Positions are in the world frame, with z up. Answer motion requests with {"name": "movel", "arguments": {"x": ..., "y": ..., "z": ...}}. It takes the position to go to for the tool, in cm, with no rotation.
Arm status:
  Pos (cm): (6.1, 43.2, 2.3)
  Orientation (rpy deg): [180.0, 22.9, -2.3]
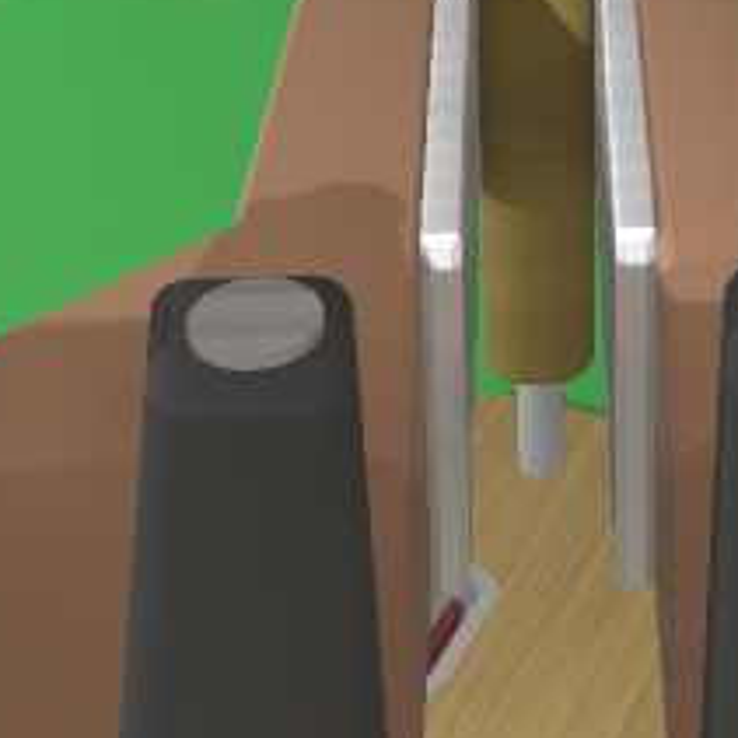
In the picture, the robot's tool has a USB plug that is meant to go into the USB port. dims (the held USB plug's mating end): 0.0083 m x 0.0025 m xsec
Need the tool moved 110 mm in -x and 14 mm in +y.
{"name": "movel", "arguments": {"x": -4.9, "y": 44.6, "z": 2.3}}

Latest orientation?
[180.0, 22.9, -2.3]
